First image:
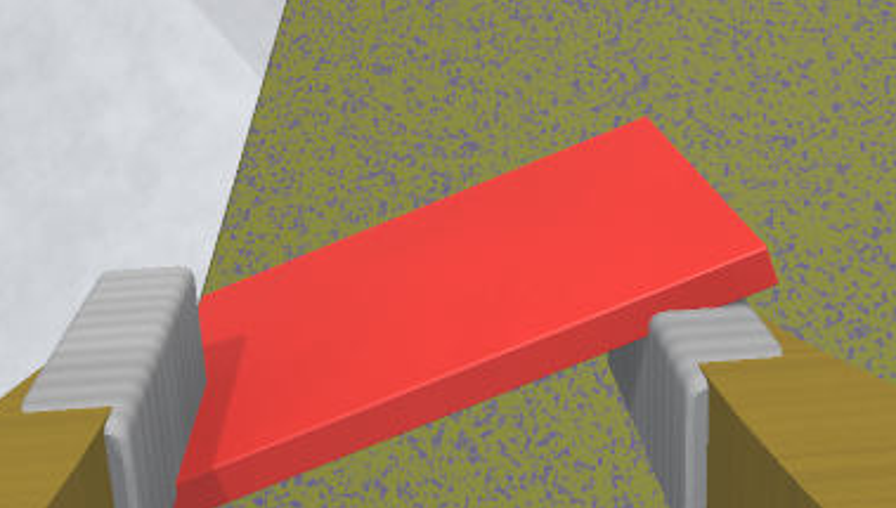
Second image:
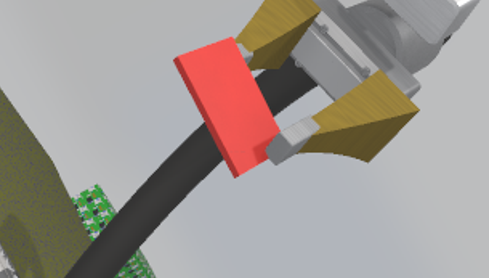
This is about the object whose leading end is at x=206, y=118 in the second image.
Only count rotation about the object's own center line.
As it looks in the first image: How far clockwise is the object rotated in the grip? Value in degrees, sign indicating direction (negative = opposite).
-19.5
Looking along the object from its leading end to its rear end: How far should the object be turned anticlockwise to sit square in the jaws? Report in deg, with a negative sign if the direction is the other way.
19.5
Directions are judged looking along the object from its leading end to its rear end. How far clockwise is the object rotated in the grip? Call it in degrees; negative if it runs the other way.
19.5
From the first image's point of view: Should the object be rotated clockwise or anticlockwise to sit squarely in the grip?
Clockwise
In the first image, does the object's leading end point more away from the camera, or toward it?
Away
